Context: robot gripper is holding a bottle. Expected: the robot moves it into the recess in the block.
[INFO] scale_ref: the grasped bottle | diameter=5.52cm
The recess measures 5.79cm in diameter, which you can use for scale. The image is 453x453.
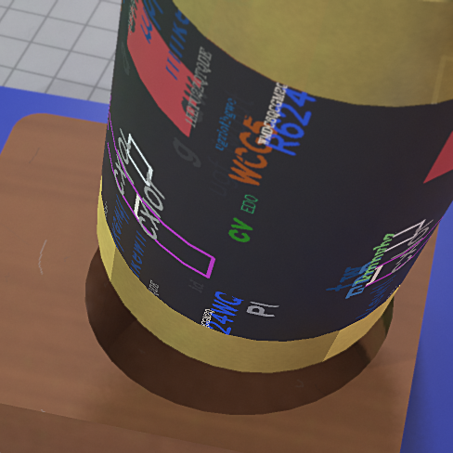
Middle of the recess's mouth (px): [239, 288]
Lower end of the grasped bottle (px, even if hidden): [250, 234]
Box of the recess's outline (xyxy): [86, 180, 393, 414]
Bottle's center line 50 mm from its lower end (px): [306, 71]
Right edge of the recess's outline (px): [393, 296]
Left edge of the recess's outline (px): [86, 280]
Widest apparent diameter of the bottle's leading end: 284 px
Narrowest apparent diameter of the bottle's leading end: 247 px
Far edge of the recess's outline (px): [245, 179]
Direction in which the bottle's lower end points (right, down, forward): [-0.12, 0.38, 0.92]

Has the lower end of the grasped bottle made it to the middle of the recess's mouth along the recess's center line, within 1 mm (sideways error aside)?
No
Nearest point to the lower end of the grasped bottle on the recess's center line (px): [241, 237]
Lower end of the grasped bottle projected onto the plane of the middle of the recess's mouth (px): [247, 285]
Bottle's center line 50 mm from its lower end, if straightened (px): [263, 4]

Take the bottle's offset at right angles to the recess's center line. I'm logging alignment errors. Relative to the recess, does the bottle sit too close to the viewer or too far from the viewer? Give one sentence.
It sits too far from the viewer.

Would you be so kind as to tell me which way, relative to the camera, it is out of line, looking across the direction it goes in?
Away from the camera

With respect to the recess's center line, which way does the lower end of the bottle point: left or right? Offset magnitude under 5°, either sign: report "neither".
Left

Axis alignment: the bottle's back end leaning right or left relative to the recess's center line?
Right

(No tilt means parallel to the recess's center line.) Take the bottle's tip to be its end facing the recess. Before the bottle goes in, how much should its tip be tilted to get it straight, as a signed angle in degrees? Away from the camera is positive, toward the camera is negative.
-14°

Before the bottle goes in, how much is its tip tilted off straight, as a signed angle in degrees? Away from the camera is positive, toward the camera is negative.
+14°
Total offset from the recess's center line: 1.7 mm
